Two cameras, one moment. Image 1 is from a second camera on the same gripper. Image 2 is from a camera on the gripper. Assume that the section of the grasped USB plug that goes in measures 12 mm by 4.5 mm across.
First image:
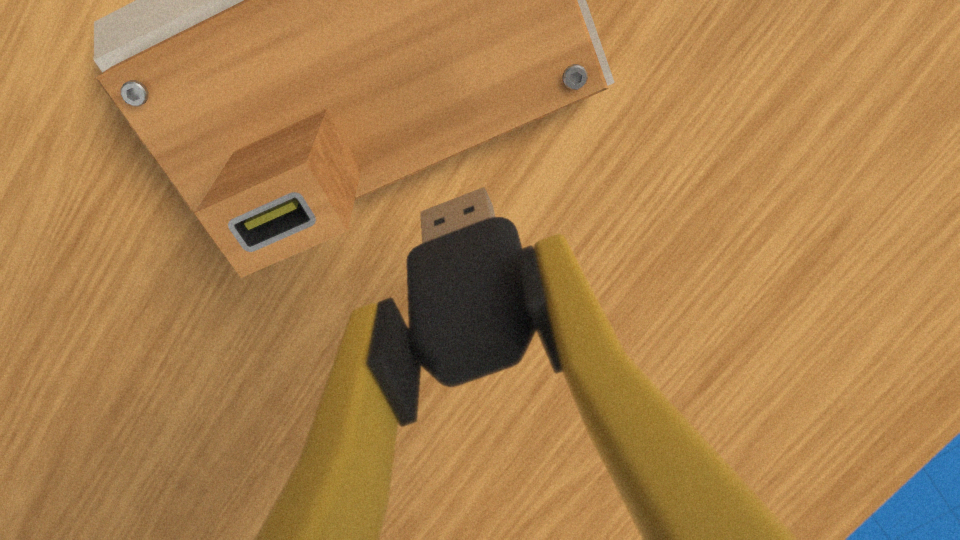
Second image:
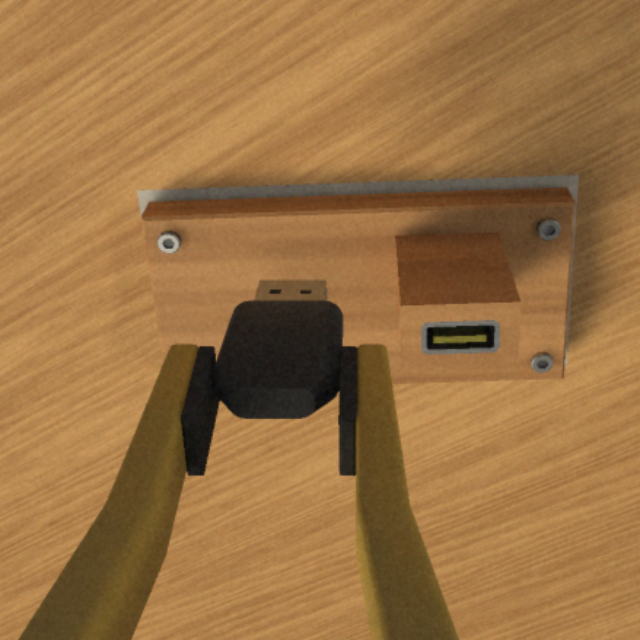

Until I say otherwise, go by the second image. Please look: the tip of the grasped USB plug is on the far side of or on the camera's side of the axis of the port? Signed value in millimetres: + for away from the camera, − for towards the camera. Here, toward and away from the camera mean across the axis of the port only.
-11.0

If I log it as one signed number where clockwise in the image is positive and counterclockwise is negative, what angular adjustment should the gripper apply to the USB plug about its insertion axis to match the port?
-2°

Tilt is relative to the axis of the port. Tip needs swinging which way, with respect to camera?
Toward the camera.

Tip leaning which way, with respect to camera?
Away from the camera.

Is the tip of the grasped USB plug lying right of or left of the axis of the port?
Left
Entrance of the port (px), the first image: [272, 222]
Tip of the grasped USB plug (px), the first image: [456, 208]
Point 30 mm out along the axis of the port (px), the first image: [231, 319]
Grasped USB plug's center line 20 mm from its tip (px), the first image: [466, 277]
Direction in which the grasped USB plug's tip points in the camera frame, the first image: [-0.10, -0.58, 0.81]
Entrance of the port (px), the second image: [460, 337]
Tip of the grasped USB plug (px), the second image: [293, 291]
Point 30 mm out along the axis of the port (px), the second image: [480, 442]
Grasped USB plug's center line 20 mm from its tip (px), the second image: [283, 340]
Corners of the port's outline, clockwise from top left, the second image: [426, 327], [494, 324], [494, 347], [426, 349]
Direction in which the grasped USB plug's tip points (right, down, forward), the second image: [0.00, -0.30, 0.95]
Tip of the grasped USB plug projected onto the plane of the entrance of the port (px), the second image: [293, 289]
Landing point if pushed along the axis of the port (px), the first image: [456, 207]
